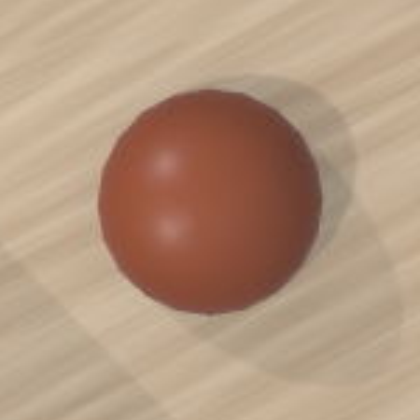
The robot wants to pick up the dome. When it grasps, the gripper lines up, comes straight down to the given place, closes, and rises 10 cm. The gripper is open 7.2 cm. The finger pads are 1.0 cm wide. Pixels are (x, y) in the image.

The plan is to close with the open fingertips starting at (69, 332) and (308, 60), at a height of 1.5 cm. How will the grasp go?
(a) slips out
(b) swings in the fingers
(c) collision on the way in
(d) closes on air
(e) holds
a
